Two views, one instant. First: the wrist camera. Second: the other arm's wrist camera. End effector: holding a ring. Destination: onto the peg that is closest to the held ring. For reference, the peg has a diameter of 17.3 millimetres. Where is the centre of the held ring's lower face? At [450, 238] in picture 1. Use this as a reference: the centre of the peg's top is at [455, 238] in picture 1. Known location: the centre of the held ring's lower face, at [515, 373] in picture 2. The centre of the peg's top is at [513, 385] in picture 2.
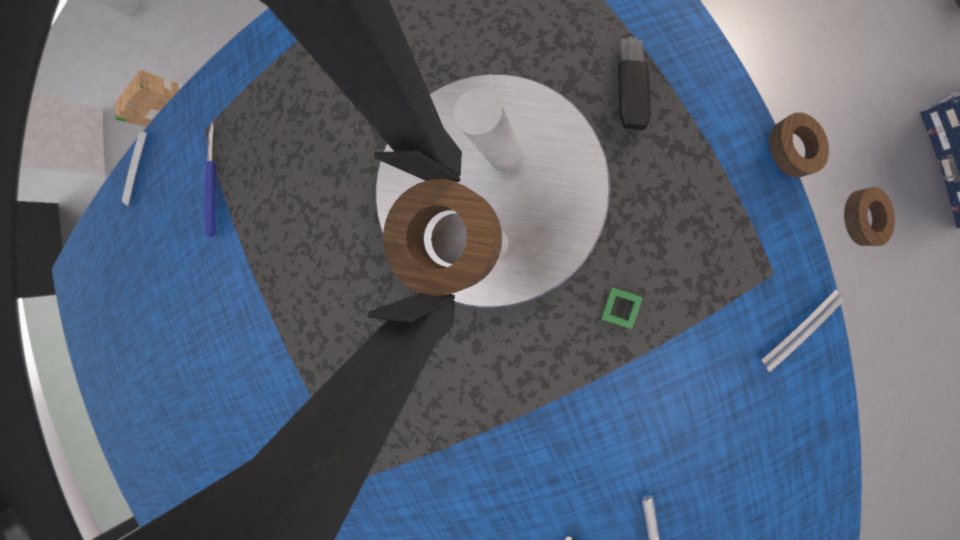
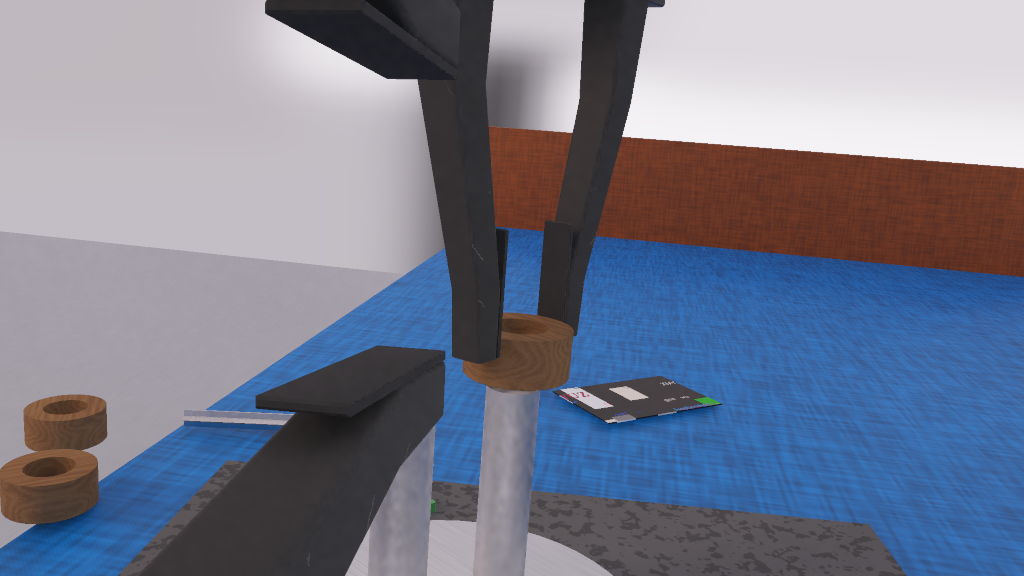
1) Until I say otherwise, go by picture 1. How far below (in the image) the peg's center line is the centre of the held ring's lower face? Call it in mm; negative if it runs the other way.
0.1
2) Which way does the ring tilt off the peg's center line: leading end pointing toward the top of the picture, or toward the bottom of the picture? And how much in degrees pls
0°
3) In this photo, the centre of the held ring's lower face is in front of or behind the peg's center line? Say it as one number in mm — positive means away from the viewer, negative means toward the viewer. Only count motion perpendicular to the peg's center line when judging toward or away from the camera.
0.4
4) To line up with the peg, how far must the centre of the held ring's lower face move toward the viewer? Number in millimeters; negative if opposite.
0.4
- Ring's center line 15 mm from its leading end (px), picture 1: [436, 237]
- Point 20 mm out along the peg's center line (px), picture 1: [436, 236]
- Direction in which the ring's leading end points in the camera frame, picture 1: [0.21, -0.05, 0.98]
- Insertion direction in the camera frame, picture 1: [0.21, -0.05, 0.98]
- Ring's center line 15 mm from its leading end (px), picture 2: [519, 327]
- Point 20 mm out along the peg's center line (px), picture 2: [518, 324]
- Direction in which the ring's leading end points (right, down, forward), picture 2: [-0.08, 0.97, 0.21]
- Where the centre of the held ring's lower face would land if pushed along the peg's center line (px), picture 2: [514, 385]
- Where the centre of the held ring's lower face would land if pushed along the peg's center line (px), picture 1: [454, 239]
